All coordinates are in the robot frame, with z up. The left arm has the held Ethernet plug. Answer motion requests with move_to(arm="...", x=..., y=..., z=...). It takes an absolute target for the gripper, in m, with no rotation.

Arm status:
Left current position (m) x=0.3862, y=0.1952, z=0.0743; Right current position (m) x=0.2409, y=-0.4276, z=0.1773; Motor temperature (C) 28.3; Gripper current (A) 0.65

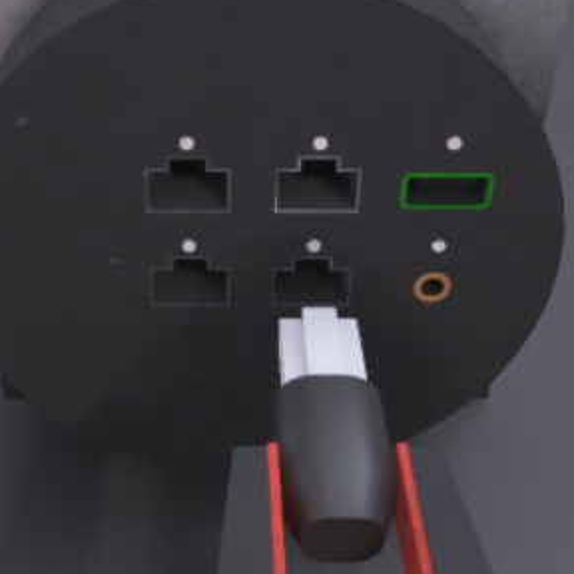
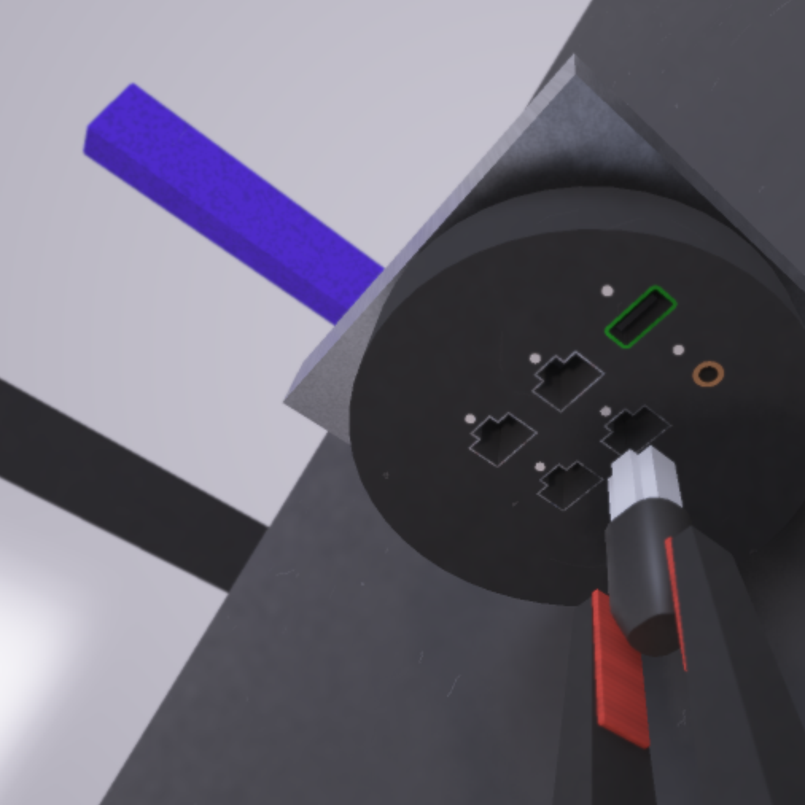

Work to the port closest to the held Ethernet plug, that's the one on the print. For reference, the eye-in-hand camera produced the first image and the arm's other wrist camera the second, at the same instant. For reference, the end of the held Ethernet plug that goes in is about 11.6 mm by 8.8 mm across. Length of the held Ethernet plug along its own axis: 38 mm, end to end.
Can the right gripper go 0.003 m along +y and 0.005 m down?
move_to(arm="right", x=0.2409, y=-0.4246, z=0.1723)
